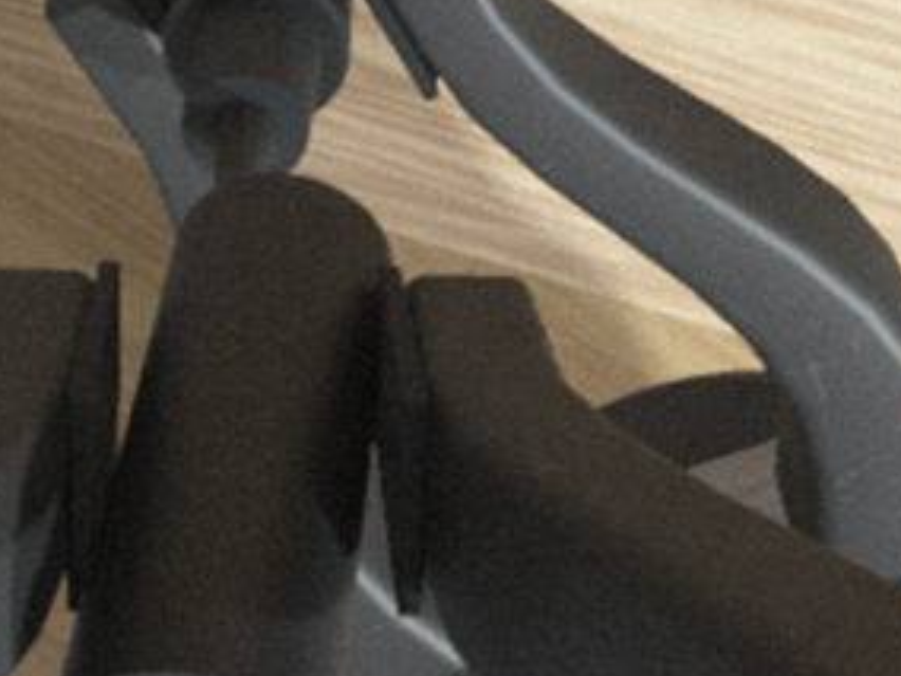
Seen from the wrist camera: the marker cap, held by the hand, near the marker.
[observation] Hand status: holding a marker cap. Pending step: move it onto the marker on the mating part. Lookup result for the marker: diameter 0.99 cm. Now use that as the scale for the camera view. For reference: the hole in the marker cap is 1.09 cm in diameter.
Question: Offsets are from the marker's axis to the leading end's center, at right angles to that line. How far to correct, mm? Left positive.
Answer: 3.5 mm
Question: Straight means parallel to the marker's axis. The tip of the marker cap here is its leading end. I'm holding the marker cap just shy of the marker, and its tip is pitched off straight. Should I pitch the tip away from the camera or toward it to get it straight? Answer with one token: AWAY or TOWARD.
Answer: AWAY
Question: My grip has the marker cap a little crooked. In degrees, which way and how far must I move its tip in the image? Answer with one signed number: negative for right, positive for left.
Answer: 3°
